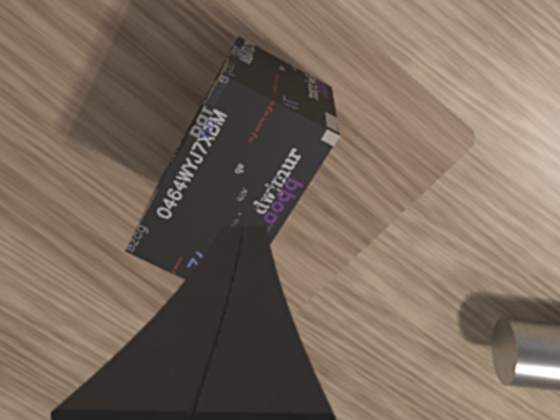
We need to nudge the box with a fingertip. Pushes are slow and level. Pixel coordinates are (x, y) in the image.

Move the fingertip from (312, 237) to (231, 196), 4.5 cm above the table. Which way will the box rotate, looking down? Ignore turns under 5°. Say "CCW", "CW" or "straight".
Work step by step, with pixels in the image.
In the image, it goes mostly left.
The center of mass is at (235, 163). Projected to the push's height, it's at (234, 170).
The push's line passes below the center of mass.
Pushing left, below the center of mass, turns it clockwise.
Answer: CW
